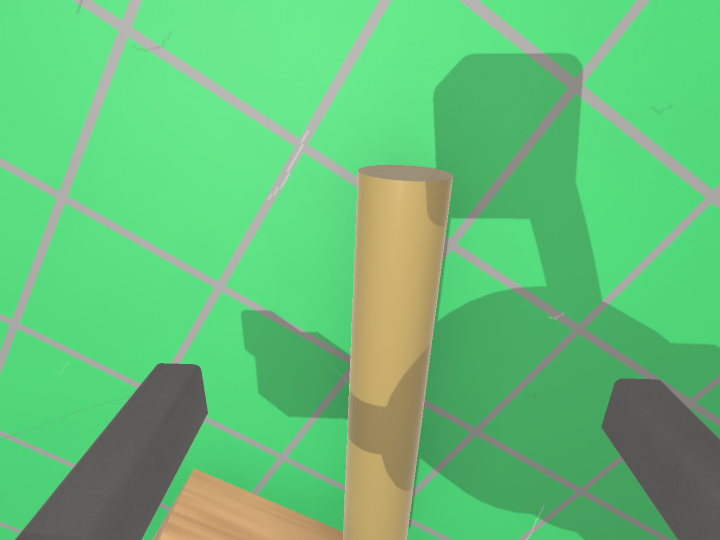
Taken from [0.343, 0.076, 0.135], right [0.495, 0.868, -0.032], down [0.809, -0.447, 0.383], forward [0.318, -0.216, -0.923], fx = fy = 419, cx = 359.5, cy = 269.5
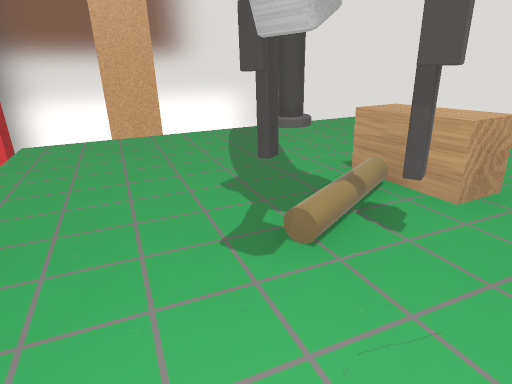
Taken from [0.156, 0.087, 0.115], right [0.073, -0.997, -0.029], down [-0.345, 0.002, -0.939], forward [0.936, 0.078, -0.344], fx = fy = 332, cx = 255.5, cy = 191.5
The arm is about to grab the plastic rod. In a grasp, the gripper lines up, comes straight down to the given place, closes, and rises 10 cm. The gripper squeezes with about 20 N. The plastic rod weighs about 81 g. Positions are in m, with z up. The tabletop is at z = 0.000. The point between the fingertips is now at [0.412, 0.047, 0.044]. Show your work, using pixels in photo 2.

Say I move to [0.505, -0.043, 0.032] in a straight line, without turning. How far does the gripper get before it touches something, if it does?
Path of the gripper's tip: [332, 164] to [407, 150]
Height above the table: 0.044 m to 0.032 m
After 0.071 m, a finger hits the block at [472, 120].
Answer: About 0.071 m
